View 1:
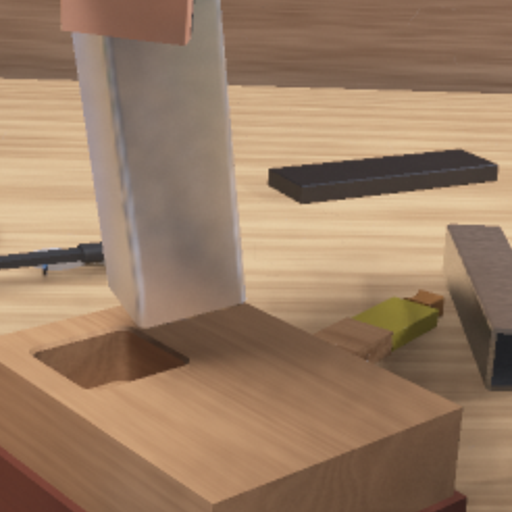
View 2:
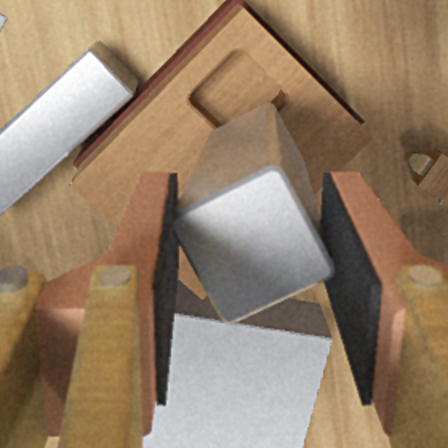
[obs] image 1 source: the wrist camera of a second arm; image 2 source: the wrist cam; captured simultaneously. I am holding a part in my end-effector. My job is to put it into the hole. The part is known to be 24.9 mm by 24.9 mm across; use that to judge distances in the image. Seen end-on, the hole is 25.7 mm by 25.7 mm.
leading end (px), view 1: (176, 295)
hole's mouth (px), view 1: (109, 355)
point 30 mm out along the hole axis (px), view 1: (108, 227)
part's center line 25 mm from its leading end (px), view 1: (164, 191)
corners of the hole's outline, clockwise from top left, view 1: (28, 350), (124, 325), (190, 361), (91, 390)
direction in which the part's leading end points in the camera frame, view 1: [0.06, 0.88, 0.48]
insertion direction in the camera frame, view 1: [-0.05, 0.93, 0.37]
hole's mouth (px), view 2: (237, 98)
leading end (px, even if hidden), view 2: (255, 149)
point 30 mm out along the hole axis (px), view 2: (245, 123)
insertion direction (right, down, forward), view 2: [-0.04, -0.20, 0.98]
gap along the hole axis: 14 mm
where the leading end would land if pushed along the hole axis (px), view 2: (251, 137)
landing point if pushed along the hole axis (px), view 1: (175, 351)
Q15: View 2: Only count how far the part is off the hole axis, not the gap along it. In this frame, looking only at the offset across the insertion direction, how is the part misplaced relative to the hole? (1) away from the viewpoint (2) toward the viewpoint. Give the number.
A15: 1
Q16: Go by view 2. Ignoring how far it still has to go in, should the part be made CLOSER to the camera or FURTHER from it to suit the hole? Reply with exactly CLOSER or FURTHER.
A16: CLOSER
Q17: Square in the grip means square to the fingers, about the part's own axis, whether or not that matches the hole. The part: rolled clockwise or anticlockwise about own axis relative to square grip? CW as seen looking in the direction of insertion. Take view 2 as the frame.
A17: anticlockwise
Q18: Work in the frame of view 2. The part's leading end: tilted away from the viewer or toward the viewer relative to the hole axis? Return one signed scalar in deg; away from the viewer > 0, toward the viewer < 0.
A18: +8
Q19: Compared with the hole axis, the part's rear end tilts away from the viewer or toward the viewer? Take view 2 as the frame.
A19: toward
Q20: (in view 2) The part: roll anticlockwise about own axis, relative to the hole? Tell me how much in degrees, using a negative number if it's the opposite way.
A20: -17
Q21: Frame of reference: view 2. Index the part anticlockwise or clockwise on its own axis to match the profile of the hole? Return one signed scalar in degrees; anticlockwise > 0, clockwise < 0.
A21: +17
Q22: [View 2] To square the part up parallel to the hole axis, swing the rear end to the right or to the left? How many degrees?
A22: right, 5°
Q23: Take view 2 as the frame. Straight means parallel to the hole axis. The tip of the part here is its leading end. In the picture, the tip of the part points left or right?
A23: right
